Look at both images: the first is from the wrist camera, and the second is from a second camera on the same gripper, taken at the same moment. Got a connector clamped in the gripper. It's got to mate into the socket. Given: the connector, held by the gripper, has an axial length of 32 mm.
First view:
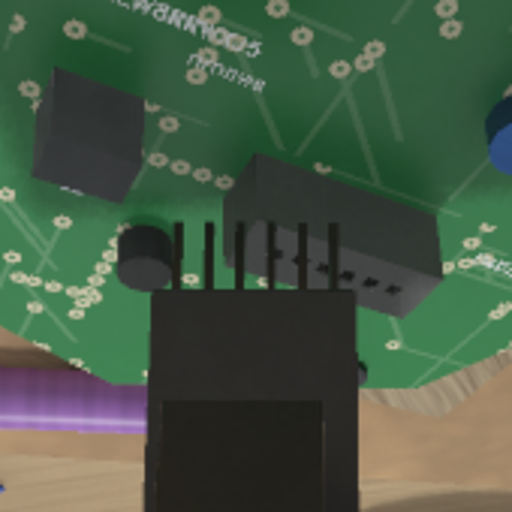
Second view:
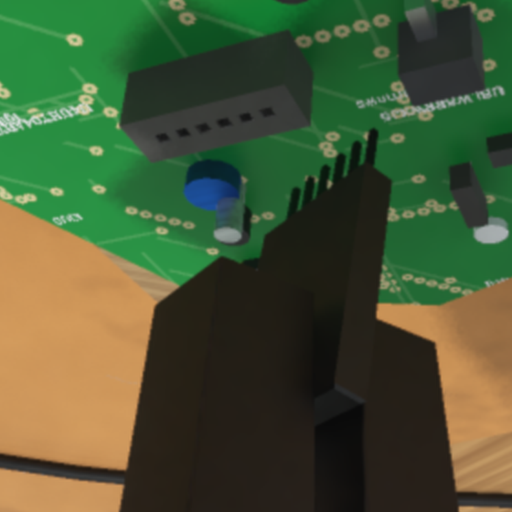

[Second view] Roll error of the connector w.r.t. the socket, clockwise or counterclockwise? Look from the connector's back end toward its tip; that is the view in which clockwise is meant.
counterclockwise
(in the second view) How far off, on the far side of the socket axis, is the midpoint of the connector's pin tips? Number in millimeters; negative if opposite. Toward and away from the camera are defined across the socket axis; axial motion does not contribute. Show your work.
The second view: tip at (333, 161), socket at (213, 126)
The first view: tip at (256, 224), socket at (335, 273)
Let g be the gap along the axis, d the offset away from the second view's camera, and s the offset to the right in the second view
s ≈ 13.1 mm
In the second view it looks 2.0 mm out along the axis: 0.78 g + 0.62 d - 0.05 s = 2.0
In the first view it looks -4.4 mm out along the axis: 0.8 g - 0.3 d - 0.52 s = -4.4
Solving: g = 3.1 mm, d = 0.3 mm
=> 0.3
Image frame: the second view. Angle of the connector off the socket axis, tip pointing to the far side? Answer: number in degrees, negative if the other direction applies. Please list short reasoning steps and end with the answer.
If it were straight, the connector would be seen about 53° from end-on
It's seen about 45° from end-on
Its back end leans 53 - 45 = 8° to the near side, so its tip points to the far side
=> 8
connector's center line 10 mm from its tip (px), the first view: (254, 336)
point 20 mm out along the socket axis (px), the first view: (349, 464)
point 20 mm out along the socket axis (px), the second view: (195, 287)
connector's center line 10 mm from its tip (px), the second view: (321, 231)
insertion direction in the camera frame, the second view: [0.05, -0.87, 0.49]
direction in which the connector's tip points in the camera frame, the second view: [0.14, -0.79, 0.60]
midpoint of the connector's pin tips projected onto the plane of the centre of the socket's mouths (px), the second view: (334, 138)
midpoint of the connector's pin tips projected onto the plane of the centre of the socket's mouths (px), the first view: (255, 194)
